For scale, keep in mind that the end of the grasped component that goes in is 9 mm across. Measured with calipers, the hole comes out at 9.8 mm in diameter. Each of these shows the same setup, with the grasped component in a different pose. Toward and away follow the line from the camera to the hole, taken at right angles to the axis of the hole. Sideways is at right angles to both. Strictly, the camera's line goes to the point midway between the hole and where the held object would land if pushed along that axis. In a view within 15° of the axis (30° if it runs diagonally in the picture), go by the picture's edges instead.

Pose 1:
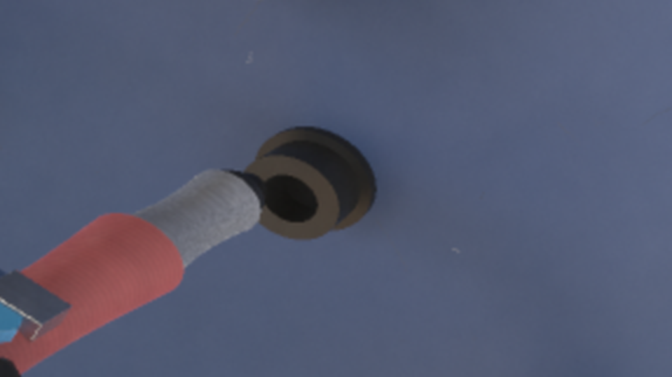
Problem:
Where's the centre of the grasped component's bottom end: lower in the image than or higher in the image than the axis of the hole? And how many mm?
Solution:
higher, 5.3 mm

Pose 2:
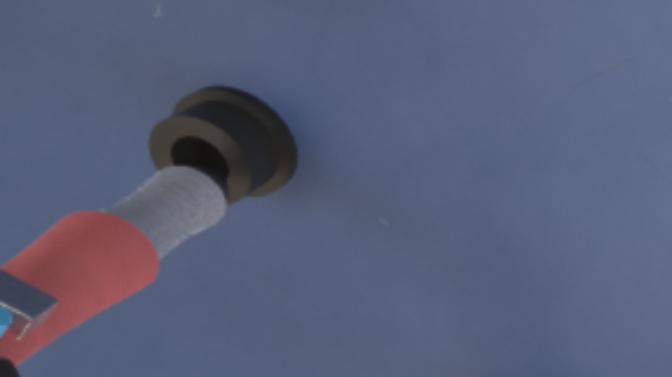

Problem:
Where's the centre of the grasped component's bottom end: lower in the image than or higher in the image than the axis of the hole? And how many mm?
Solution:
lower, 3.5 mm

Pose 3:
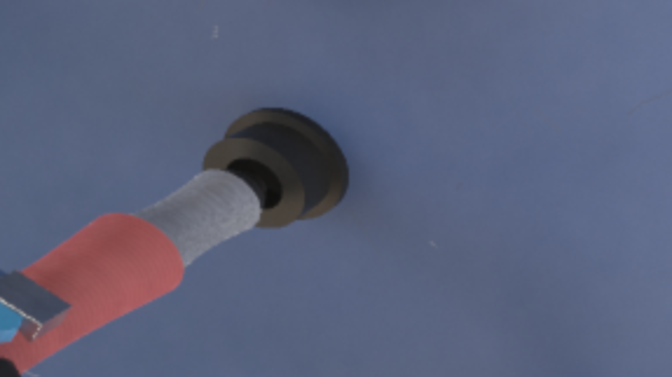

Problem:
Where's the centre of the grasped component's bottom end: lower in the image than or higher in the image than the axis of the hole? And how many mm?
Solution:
0.0 mm

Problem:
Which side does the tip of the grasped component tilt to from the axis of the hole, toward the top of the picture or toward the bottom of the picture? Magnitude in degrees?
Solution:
0 degrees

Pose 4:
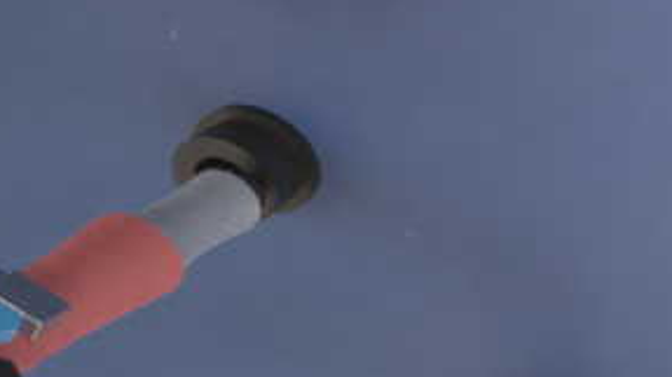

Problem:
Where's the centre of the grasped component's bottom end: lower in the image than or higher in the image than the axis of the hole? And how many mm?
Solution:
lower, 2.8 mm

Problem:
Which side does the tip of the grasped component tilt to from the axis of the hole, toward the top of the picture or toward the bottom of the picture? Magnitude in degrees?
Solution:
down, 3 degrees

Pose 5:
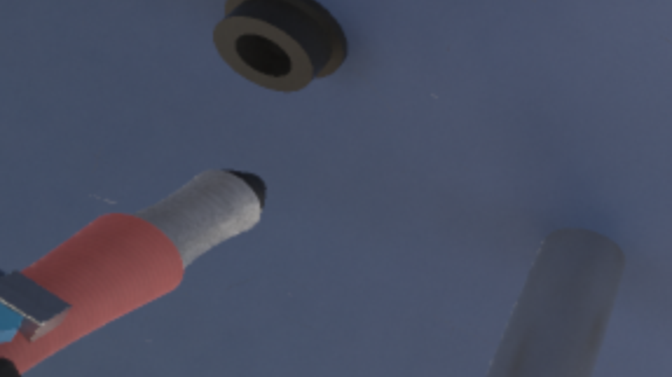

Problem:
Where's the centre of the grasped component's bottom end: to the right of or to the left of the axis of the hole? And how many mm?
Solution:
right, 12.2 mm

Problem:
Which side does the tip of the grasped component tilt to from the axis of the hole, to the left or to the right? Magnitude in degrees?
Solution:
right, 15 degrees

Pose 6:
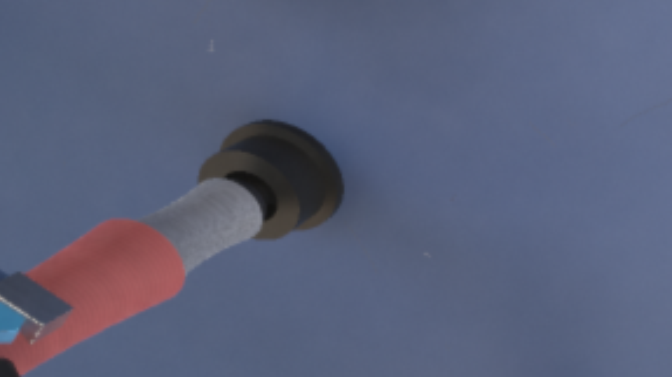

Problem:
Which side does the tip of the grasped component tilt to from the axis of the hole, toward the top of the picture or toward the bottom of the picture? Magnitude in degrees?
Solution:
down, 2 degrees

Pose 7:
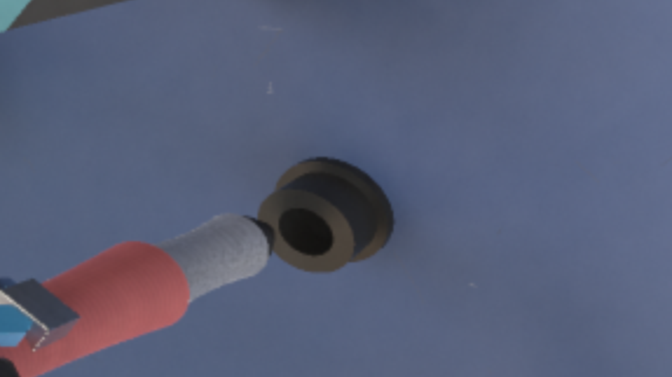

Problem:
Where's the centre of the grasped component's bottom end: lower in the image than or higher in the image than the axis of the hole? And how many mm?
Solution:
higher, 3.9 mm

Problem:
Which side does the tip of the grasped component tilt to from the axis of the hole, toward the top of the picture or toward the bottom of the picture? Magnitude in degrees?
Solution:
down, 9 degrees

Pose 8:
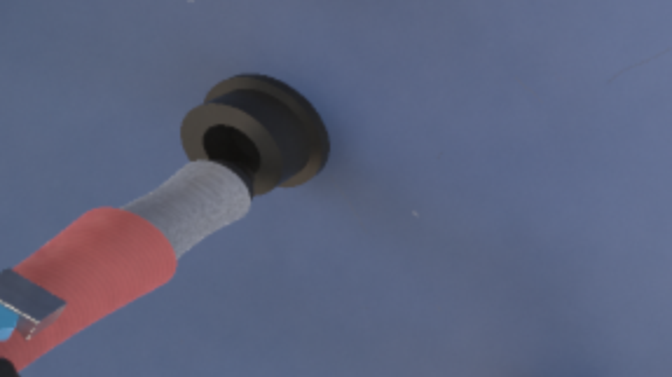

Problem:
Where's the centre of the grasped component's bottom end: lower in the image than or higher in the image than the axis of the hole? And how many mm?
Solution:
lower, 3.8 mm

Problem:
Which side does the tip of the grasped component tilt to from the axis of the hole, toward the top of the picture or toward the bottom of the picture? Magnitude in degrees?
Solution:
up, 2 degrees
